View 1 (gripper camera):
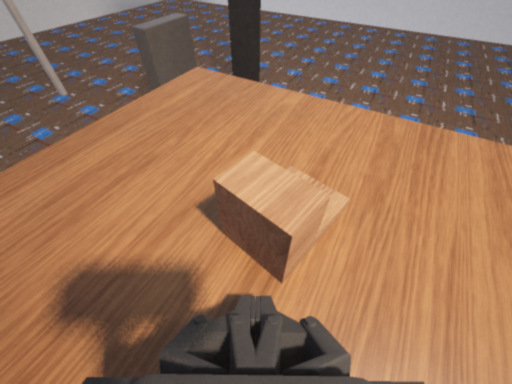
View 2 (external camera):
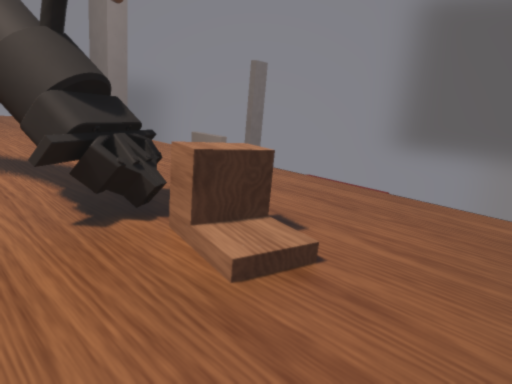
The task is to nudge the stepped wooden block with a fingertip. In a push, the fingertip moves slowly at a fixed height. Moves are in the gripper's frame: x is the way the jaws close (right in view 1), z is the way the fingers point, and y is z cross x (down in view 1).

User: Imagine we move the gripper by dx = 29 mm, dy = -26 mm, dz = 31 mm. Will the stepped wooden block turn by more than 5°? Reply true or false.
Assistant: true

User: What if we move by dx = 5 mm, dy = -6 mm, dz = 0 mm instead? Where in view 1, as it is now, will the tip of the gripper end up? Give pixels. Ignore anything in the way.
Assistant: [266, 304]

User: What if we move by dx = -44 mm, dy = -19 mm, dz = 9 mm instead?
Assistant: [173, 270]
